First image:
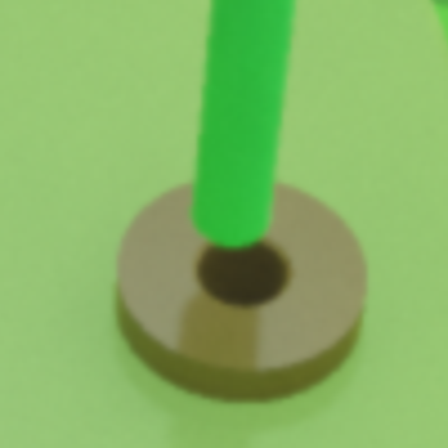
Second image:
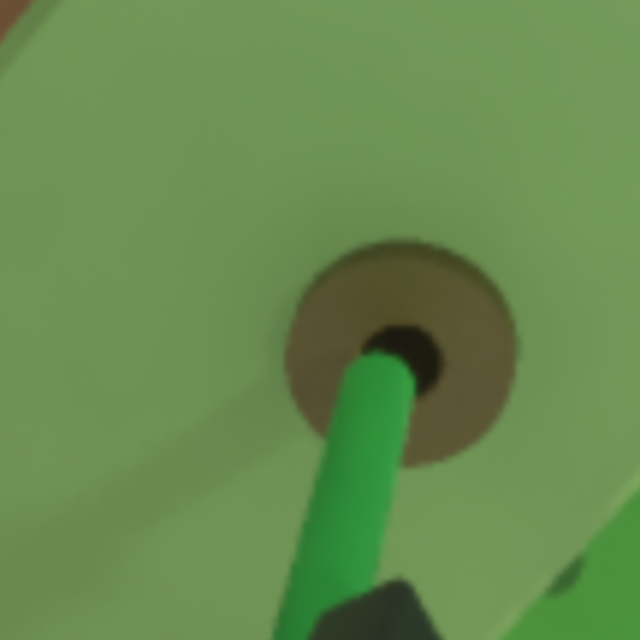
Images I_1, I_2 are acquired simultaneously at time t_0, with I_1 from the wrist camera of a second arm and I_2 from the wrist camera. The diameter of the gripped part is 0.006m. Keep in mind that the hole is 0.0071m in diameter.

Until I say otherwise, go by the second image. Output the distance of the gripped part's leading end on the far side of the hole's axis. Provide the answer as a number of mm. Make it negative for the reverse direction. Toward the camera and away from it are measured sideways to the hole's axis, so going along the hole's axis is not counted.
-0.5
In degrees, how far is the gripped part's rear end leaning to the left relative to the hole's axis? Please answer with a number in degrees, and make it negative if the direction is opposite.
0
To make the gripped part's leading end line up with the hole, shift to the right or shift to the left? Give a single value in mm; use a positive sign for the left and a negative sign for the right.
-1.4
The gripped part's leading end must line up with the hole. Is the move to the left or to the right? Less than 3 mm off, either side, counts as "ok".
ok
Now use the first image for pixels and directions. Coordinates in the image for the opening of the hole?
(242, 269)
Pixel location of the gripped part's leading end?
(230, 215)
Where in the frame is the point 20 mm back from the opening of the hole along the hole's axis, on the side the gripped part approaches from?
(262, 89)
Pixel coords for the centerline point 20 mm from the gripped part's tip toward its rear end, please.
(250, 28)
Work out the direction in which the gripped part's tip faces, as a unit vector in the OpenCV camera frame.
[-0.07, 0.74, 0.67]
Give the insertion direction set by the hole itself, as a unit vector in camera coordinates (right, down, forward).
[-0.07, 0.74, 0.67]
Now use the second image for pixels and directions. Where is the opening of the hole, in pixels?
(400, 364)
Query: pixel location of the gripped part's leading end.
(378, 387)
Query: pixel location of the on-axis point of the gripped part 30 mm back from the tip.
(337, 559)
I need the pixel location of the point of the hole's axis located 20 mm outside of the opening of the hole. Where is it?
(377, 467)
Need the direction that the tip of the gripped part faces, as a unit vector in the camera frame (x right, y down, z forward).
[-0.06, -0.32, 0.94]
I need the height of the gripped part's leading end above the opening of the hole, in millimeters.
6.6 mm
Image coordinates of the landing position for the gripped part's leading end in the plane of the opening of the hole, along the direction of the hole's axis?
(385, 355)
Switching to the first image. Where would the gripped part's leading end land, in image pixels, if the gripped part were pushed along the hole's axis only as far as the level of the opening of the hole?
(224, 272)
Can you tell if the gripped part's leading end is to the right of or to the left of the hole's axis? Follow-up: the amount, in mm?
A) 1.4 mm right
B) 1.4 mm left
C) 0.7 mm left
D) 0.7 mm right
B
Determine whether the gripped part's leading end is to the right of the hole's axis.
no
